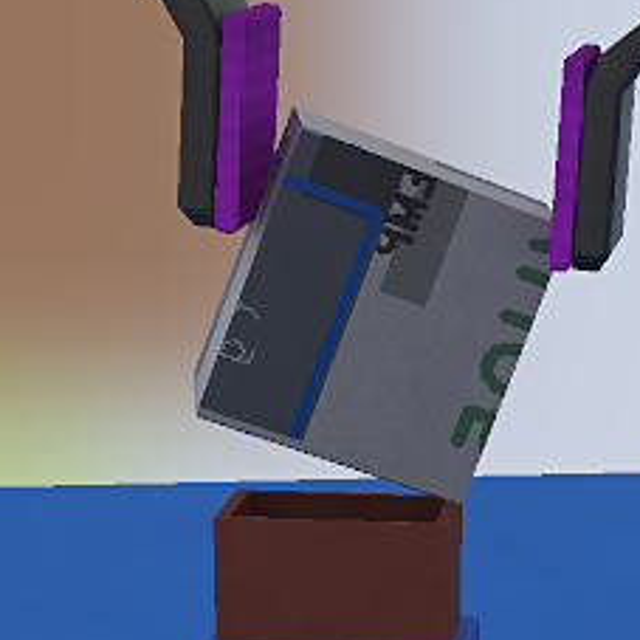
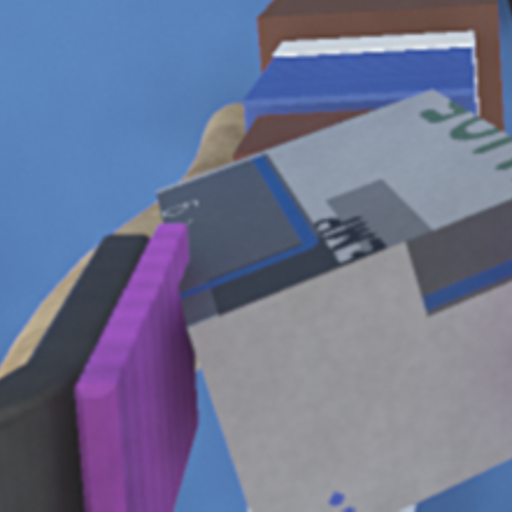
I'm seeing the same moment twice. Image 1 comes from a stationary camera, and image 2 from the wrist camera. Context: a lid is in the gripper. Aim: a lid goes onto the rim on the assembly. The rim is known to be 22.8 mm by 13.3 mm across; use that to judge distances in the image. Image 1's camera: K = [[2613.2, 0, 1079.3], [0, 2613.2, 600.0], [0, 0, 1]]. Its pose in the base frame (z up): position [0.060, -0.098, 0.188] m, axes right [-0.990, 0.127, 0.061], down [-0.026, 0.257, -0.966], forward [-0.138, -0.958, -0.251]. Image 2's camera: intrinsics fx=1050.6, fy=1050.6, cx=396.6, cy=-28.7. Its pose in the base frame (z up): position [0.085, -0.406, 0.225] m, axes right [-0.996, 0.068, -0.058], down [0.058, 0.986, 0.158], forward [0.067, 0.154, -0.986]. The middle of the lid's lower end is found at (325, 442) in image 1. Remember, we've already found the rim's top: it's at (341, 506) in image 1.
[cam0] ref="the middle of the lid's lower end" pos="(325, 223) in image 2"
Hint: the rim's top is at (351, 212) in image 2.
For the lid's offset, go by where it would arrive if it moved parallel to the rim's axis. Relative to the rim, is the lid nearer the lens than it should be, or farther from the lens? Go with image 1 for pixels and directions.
Farther
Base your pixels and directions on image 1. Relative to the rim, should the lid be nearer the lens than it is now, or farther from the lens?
Nearer
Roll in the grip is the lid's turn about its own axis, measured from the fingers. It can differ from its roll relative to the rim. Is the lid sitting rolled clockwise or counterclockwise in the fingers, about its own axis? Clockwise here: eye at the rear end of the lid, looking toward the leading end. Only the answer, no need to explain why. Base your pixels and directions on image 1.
Counterclockwise
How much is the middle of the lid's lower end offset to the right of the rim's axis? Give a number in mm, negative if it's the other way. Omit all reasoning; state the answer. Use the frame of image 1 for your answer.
-1.5
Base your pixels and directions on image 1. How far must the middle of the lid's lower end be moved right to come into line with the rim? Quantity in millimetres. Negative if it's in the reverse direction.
1.5
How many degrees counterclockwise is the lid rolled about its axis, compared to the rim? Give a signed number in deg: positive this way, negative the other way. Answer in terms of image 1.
12
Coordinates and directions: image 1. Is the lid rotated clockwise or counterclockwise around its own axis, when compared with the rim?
Counterclockwise
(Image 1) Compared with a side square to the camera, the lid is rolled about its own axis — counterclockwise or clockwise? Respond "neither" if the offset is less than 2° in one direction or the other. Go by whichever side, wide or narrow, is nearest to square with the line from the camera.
Counterclockwise
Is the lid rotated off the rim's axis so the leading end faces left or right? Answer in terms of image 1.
Left
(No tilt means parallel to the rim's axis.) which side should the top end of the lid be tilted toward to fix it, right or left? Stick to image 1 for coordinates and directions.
left
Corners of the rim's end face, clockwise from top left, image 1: (237, 489), (461, 496), (448, 525), (212, 518)
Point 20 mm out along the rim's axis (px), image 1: (339, 312)
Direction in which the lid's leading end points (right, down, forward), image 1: [-0.39, 0.91, 0.15]
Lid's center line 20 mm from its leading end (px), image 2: (383, 307)
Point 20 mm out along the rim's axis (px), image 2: (326, 307)
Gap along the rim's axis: 6.4 mm
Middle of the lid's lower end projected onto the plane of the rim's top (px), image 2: (333, 198)
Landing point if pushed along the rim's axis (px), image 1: (326, 503)
